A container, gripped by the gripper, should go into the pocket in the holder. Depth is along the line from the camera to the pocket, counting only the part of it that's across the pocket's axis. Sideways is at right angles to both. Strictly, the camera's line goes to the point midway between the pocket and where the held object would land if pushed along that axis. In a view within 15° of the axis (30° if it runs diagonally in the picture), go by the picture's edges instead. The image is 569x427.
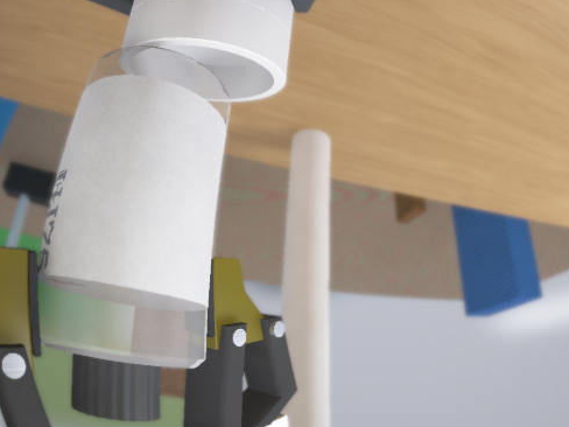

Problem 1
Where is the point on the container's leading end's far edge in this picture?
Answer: (157, 122)
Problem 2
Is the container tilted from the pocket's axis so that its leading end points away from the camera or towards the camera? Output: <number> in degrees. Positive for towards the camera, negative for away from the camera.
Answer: -16
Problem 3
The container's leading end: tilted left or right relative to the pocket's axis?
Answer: Right
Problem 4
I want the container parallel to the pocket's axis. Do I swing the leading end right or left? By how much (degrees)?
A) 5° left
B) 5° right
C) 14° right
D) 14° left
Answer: A
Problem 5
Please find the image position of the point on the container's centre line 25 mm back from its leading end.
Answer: (139, 178)
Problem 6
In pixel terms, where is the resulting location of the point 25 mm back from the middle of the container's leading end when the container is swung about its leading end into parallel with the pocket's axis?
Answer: (148, 186)
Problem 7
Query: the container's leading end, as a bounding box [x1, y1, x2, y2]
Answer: [100, 45, 223, 124]
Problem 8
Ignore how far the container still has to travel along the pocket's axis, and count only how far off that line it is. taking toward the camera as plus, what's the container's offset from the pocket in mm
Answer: +2.2 mm
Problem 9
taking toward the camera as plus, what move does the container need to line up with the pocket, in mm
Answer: -2.2 mm
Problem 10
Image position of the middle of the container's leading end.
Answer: (160, 89)
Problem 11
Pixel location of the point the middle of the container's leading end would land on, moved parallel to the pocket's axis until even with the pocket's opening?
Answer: (164, 67)
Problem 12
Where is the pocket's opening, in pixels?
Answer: (201, 76)
